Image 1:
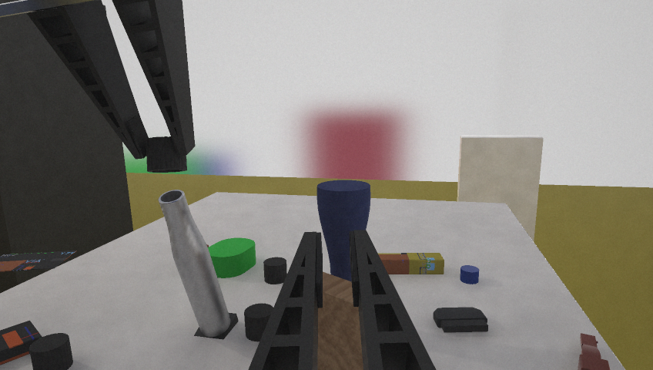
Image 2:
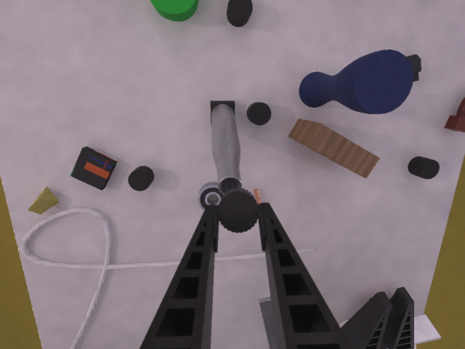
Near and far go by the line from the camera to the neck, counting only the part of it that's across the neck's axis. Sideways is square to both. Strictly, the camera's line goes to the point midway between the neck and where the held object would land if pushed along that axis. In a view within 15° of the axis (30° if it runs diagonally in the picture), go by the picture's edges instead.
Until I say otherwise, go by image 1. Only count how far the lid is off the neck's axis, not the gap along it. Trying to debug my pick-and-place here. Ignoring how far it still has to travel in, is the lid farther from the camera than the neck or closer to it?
Closer
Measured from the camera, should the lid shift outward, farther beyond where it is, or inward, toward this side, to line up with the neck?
Outward
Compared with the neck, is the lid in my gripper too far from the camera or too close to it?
It's too close to the camera.
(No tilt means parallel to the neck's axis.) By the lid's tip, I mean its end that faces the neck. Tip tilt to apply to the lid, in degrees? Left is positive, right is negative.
-15°
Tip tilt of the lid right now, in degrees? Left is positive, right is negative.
+15°
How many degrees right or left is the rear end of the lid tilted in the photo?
15° right.
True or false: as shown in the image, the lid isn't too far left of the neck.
True
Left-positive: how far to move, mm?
2.8 mm
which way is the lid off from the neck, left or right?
right
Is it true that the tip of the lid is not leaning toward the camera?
No
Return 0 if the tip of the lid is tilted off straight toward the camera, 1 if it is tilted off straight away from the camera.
0
